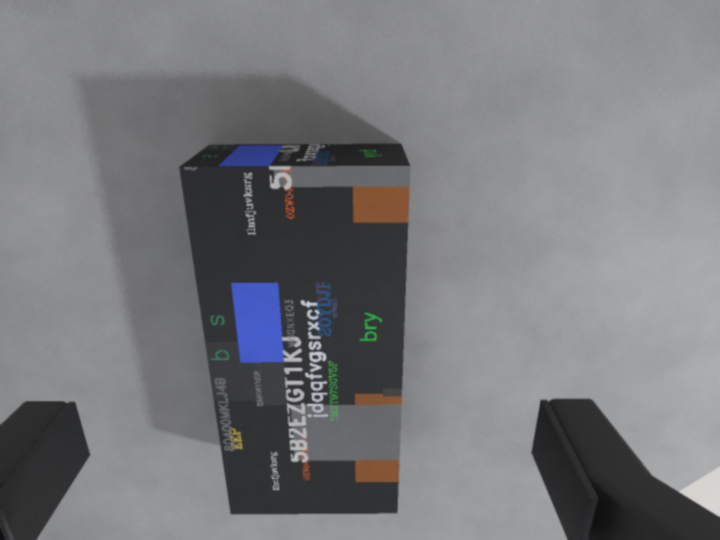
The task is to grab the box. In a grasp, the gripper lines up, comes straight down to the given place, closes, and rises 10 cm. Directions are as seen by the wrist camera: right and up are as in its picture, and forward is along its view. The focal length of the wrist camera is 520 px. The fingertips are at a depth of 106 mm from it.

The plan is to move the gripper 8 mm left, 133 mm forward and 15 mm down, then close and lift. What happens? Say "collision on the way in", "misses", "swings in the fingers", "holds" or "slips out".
holds

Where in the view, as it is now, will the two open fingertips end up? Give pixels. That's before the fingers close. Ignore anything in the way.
[220, 372] and [420, 371]

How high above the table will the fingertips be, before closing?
16 mm

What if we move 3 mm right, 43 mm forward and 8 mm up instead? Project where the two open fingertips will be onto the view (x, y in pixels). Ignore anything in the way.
[172, 354] and [493, 352]
